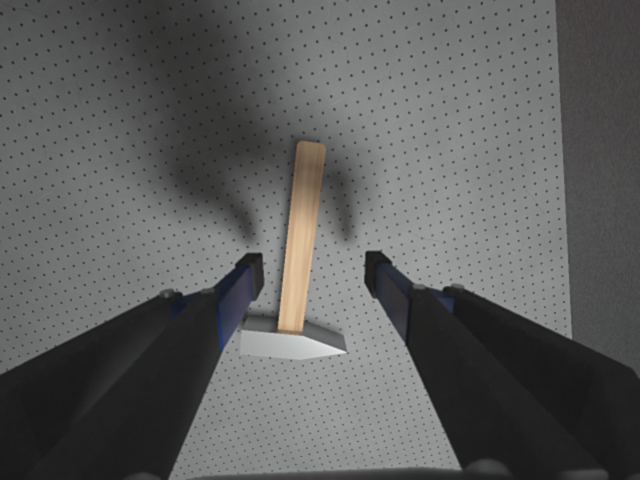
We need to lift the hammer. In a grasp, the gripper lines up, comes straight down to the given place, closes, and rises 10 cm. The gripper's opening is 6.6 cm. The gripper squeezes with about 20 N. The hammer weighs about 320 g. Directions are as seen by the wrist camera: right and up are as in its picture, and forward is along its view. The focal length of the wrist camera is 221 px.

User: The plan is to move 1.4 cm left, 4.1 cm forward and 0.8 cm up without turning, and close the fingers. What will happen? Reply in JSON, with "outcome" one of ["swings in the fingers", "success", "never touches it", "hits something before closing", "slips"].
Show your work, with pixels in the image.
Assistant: Open fingertips: (259, 253) and (338, 252)
Their height above the table: 0.5 cm
Way in: clear.
The fingers overlap it by 1.2 cm from their tips.
Width at the pads: 2.3 cm
Once gripped, the pads press on it head-on.
Weight: about 320 g
Center of mass: (287, 328), 6.8 cm horizontally from the middle of where it's gripped
The pads can hold that.
Answer: {"outcome": "success"}
